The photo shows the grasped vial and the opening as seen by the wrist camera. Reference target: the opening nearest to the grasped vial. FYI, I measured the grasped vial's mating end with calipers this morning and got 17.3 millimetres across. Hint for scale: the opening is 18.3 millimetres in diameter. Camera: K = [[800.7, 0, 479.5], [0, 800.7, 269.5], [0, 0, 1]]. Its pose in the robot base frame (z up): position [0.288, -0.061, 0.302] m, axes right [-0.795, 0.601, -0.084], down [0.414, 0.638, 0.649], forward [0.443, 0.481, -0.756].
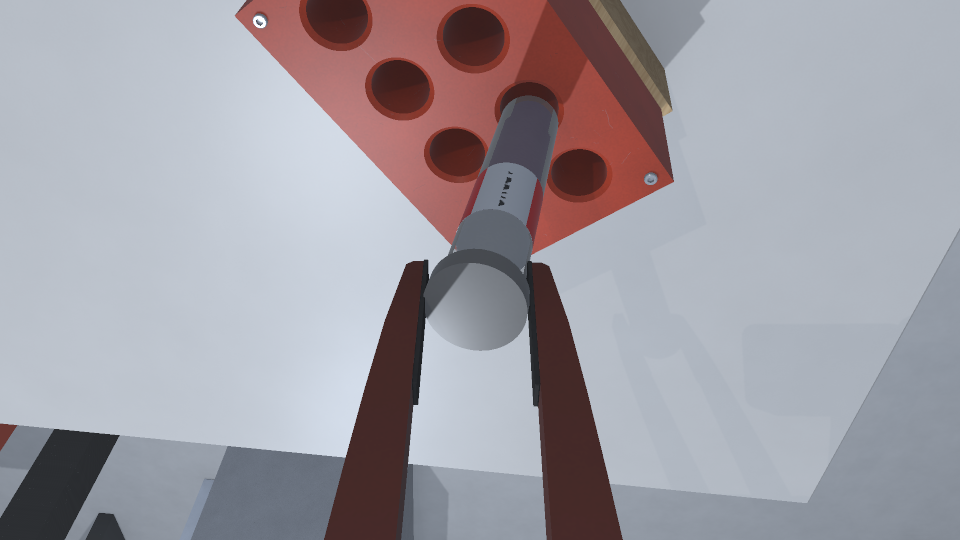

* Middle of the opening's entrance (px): (529, 111)
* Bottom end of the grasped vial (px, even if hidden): (529, 122)
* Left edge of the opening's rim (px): (499, 109)
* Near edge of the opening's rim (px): (531, 84)
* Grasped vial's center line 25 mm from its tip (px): (519, 155)
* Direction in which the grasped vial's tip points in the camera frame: [0.16, -0.52, 0.84]
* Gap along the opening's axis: 9 mm
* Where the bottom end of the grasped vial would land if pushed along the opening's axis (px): (530, 106)
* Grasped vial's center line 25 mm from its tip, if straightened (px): (526, 168)
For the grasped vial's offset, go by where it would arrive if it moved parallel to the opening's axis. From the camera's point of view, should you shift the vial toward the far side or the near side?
The far side
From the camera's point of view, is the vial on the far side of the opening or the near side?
The near side
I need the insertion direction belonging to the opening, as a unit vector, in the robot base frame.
[0.00, 0.00, -1.00]
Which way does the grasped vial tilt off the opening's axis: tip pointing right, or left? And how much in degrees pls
5 degrees right
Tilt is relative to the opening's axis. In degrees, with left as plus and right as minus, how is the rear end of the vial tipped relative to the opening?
+5°
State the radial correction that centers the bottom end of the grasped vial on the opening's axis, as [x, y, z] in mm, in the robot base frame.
[1.3, 1.0, 0.0]
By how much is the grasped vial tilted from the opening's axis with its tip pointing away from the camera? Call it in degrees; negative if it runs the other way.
8
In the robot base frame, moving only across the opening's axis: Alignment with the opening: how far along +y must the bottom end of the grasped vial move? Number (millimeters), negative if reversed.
1
